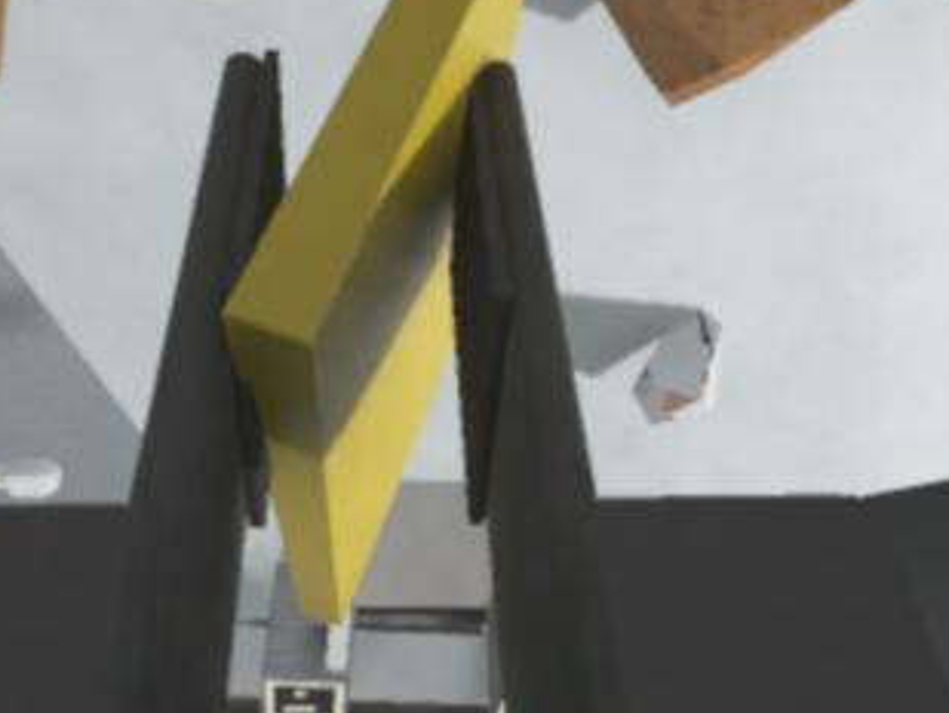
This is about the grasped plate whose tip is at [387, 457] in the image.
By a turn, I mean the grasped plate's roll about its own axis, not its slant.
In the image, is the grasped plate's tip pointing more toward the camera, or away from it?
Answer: Away

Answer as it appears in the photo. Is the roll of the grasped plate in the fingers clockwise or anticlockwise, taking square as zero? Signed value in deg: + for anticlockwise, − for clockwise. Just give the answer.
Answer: -21.4
